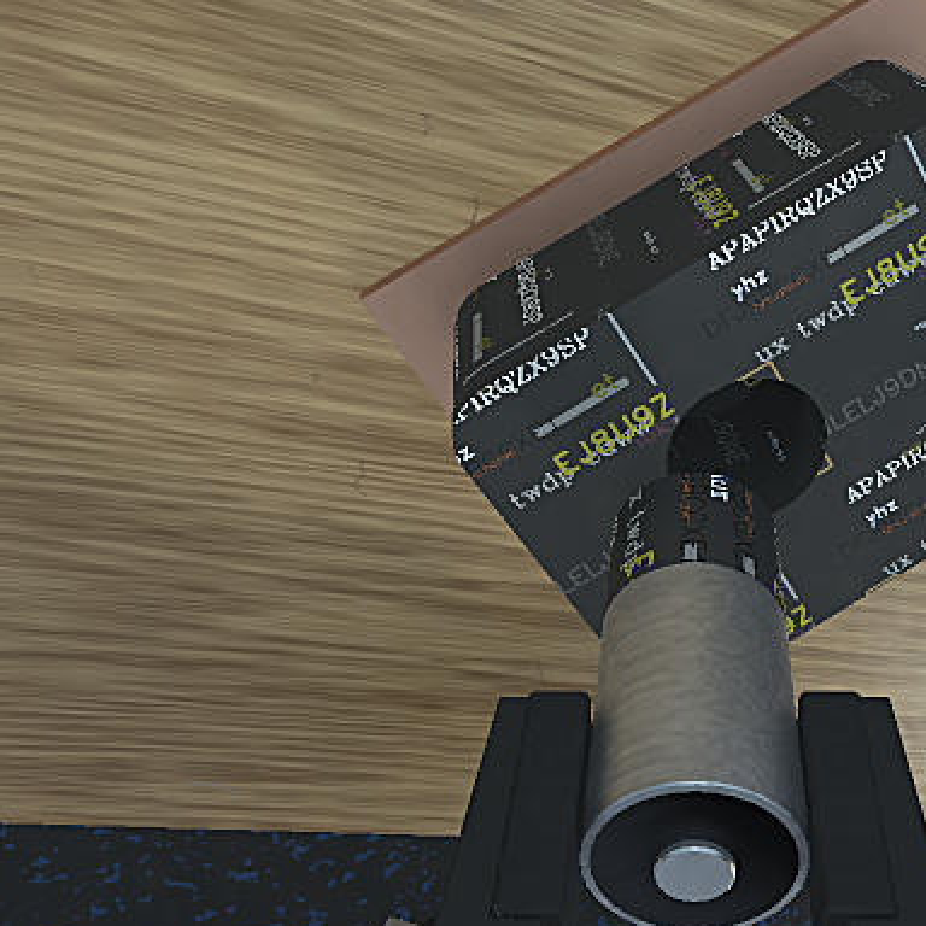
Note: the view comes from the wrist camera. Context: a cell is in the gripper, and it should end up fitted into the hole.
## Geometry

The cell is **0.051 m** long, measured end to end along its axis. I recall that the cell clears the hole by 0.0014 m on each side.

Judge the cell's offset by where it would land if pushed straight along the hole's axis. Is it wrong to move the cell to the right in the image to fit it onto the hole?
No
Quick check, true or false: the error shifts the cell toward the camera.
False
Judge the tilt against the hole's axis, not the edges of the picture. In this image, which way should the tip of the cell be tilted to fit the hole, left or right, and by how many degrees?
Left, 13 degrees
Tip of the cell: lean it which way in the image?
Left
